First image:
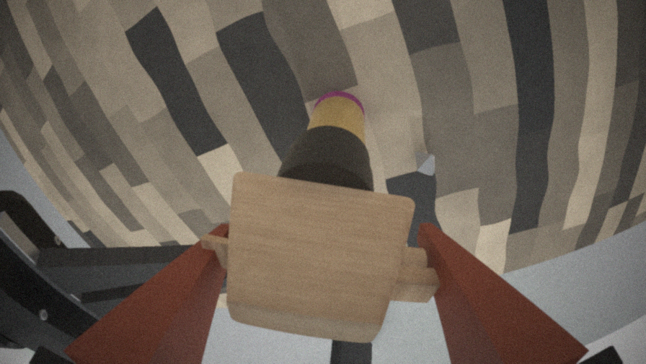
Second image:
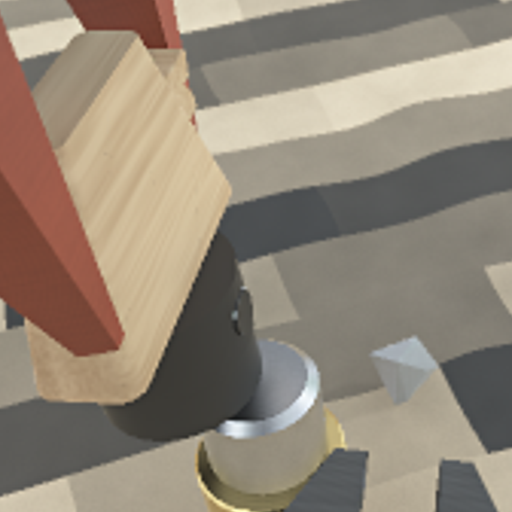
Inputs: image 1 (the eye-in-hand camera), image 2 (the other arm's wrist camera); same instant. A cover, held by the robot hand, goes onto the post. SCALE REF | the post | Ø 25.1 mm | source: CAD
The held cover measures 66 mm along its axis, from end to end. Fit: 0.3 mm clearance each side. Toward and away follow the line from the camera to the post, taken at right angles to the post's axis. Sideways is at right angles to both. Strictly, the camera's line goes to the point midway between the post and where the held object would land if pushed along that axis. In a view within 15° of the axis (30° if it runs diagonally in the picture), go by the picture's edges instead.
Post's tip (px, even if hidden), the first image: (328, 189)
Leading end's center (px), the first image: (328, 162)
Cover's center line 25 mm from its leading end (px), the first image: (322, 205)
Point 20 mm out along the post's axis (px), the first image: (323, 224)
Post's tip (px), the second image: (253, 379)
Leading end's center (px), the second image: (182, 377)
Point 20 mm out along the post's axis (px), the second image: (237, 307)
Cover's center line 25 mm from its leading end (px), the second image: (146, 284)
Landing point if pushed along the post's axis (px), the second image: (183, 380)
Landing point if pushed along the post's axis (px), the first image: (328, 161)
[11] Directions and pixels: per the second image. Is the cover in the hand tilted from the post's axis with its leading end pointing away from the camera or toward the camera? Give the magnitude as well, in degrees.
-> 1.2° toward
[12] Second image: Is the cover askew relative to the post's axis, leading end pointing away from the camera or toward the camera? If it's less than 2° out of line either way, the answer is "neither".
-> neither
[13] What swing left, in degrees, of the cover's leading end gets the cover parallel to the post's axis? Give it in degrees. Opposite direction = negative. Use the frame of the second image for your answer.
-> 2.7
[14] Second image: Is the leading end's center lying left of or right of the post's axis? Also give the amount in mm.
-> 13 mm left
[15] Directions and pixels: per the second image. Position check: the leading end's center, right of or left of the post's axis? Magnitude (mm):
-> 13 mm left
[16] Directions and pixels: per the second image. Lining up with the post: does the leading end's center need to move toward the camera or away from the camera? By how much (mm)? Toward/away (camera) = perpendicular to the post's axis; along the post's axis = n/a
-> 5 mm toward
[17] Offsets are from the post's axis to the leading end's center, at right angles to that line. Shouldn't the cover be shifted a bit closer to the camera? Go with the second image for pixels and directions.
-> Yes
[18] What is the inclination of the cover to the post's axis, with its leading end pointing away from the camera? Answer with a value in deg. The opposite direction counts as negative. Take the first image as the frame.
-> 3.0
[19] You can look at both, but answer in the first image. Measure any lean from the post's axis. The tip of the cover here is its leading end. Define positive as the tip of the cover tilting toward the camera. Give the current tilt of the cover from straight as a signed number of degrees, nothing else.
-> -3.0
